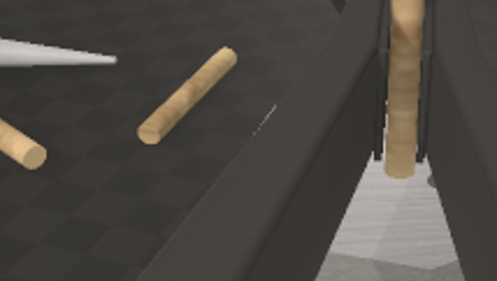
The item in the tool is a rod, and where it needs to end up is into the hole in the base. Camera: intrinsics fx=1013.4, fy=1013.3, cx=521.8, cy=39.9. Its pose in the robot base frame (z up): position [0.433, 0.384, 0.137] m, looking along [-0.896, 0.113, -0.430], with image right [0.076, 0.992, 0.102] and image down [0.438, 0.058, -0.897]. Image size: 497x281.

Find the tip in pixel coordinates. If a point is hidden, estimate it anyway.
(399, 170)

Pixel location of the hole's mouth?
(441, 181)

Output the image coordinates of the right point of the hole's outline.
(456, 181)

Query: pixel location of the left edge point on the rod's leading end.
(384, 170)

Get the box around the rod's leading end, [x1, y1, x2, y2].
[384, 163, 414, 178]

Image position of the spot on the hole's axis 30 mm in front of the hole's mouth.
(452, 46)

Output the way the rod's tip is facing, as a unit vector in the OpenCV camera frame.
[-0.09, 0.92, 0.39]

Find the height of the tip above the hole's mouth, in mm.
8 mm

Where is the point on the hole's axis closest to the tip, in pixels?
(444, 146)

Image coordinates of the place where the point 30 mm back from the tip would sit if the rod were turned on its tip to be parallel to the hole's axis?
(408, 26)

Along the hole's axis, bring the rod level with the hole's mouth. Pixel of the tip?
(397, 206)

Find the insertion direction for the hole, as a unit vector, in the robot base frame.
[0.00, 0.00, -1.00]

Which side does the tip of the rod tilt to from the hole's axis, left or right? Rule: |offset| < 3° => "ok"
ok

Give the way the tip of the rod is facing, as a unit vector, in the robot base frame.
[0.04, 0.01, -1.00]

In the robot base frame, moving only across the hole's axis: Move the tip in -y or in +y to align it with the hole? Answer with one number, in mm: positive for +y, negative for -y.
+8

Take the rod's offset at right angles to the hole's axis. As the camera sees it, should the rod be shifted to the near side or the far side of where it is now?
the far side

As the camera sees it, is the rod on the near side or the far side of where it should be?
the near side

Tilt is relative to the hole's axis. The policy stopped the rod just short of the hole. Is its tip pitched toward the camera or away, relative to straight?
Its tip is pitched toward the camera.
